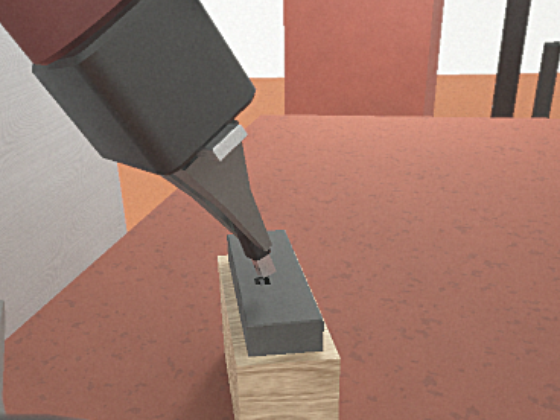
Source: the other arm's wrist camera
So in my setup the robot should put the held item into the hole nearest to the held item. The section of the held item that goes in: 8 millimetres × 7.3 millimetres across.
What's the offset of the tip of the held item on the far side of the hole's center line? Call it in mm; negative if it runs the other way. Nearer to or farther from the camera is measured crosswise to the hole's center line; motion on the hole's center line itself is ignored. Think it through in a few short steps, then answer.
Tip at (266, 273), hole at (262, 280)
Gap along the axis ≈ 8.4 mm
Pushed straight in, it lands at (266, 287)
Its miss has a component of 6.3 px to the near side
Scale that way ≈ 0.98 px/mm
Offset = 6.3 / 0.98 = 6.4 mm
=> -6.4
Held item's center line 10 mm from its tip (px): (259, 257)
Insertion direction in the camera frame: [0.12, 0.89, 0.44]
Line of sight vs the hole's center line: 59 degrees
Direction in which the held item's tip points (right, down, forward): [0.40, 0.83, 0.38]
